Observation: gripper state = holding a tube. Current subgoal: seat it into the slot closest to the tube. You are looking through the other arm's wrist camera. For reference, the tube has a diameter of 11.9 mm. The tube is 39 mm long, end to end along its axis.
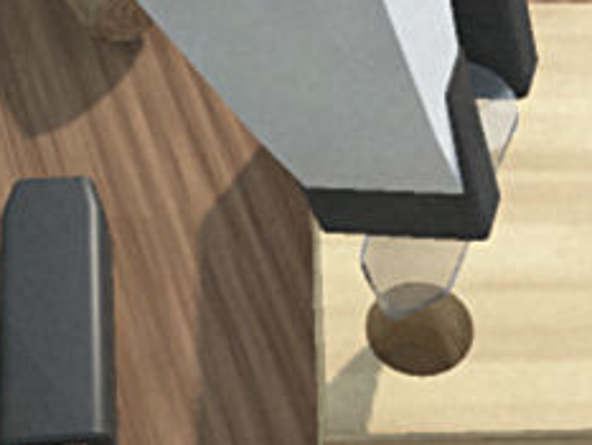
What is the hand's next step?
Swing the tube's top 6 degrees left, pivoting on its tip. Shift the tube 4 mm right. Then push it straight in.
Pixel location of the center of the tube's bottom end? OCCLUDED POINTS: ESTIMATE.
[394, 309]
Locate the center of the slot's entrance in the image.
[419, 328]
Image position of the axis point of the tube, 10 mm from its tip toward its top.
[408, 265]
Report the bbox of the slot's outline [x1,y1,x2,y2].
[365, 282, 474, 376]
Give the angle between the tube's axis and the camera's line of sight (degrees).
33
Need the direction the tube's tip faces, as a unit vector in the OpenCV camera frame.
[-0.17, 0.42, 0.89]
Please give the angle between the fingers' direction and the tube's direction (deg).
24
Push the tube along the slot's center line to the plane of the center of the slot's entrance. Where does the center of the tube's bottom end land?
[392, 321]
